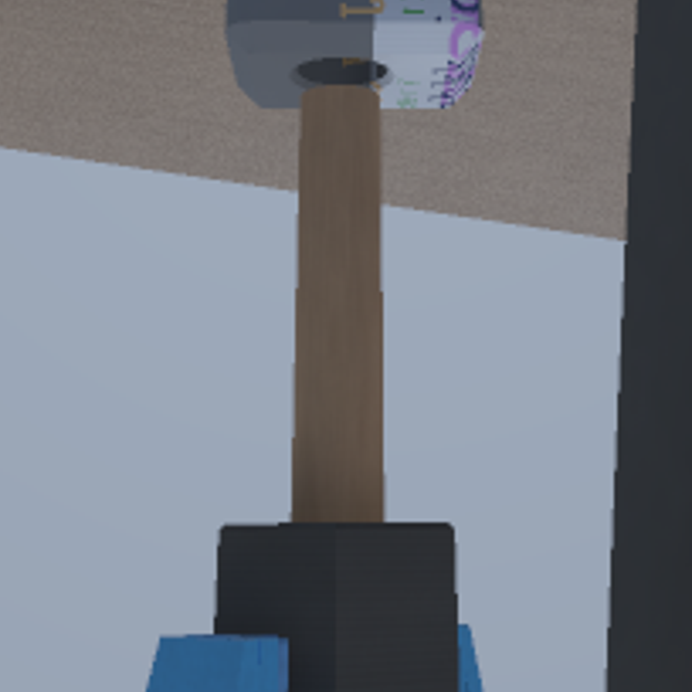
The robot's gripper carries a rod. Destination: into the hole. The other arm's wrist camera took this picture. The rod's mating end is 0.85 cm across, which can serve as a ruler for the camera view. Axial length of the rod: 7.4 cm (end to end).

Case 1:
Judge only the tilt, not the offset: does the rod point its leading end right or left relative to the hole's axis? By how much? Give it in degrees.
0°

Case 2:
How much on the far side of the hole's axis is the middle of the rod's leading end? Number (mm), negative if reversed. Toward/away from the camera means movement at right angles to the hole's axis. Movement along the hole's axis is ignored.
1
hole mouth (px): x=341, y=76
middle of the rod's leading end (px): x=340, y=98
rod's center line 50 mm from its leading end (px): x=336, y=649
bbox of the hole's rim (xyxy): [296, 60, 387, 91]
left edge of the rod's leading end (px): x=300, y=98
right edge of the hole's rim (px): x=387, y=76
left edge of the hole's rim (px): x=296, y=76
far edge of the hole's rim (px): x=341, y=92
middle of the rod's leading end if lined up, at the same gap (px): x=341, y=93
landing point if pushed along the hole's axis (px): x=340, y=81
